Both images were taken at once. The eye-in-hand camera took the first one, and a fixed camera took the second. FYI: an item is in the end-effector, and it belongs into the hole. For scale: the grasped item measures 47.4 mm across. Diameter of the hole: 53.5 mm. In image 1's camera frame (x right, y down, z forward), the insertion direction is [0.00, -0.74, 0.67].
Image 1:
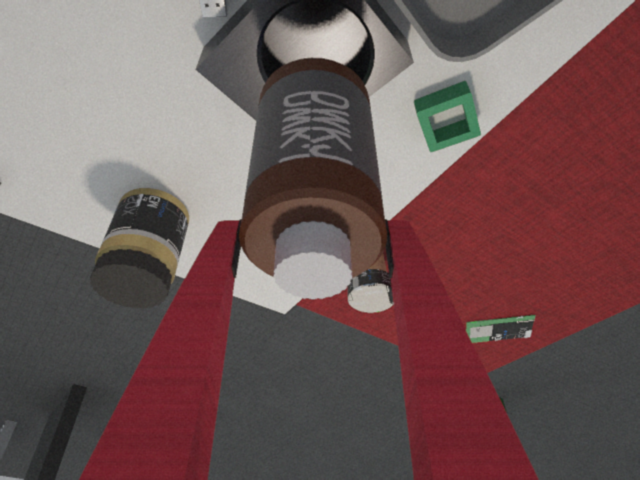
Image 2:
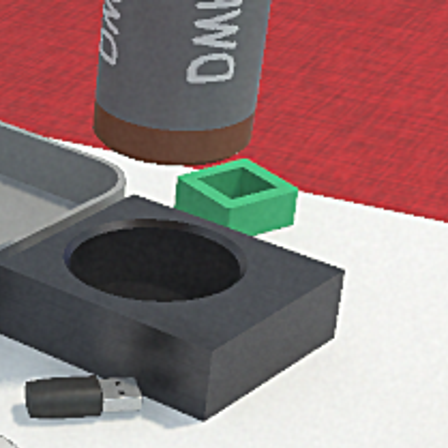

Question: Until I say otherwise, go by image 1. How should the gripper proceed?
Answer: It's lined up and straight, so guide it straight in.
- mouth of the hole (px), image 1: (315, 59)
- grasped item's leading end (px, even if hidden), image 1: (314, 107)
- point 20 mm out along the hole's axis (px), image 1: (315, 80)
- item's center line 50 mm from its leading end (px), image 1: (313, 186)
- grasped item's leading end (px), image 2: (170, 136)
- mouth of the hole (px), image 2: (155, 258)
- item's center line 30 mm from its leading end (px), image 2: (182, 38)
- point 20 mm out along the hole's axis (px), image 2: (160, 199)
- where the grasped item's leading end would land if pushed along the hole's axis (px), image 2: (159, 259)
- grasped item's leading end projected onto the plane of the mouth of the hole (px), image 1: (315, 61)
